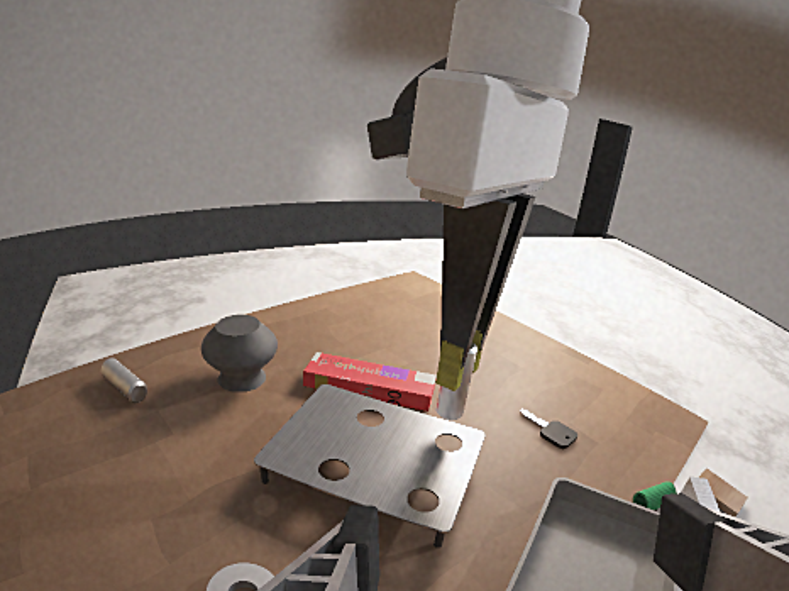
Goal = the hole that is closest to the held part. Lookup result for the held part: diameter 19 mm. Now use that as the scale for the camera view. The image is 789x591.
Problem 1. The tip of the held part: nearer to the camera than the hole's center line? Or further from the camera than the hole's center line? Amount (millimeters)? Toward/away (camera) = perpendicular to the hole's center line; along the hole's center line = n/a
further, 14.5 mm
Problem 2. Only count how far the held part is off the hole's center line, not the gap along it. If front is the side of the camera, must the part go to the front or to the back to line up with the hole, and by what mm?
To the front, 14.5 mm.
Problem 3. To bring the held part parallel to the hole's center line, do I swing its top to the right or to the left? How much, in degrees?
0°
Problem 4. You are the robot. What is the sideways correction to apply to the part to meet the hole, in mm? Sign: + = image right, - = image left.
+3.8 mm
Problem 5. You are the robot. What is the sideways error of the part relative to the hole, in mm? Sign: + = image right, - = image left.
-3.8 mm
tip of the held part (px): (449, 413)
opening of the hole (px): (449, 442)
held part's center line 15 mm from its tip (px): (452, 395)
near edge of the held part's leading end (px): (448, 420)
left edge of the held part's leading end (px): (438, 411)
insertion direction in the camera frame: [-0.14, 0.85, 0.51]
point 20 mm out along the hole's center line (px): (454, 419)
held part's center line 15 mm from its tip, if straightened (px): (452, 395)
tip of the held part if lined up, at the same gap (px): (452, 427)
